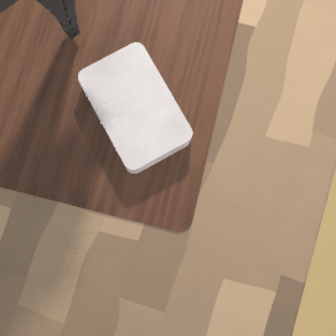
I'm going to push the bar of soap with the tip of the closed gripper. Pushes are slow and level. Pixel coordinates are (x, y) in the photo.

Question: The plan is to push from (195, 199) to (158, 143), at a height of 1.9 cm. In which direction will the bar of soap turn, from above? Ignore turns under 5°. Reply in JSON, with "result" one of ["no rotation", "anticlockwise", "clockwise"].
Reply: {"result": "no rotation"}
